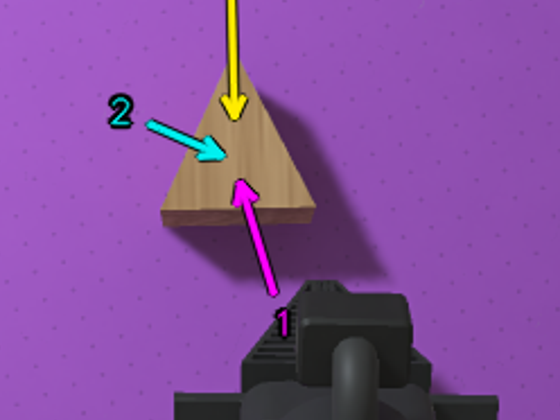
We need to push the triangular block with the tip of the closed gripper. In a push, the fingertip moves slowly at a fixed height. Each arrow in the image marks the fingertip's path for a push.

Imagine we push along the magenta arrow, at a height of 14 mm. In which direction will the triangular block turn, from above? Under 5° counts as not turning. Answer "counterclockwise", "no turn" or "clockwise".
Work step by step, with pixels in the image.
The push goes from (273, 292) to (240, 183).
In the image, it goes mostly up.
The center of mass is at (236, 164).
The push's line passes through the center of mass.
Pushing up, through the center of mass, slides it with almost no turn.
Answer: no turn
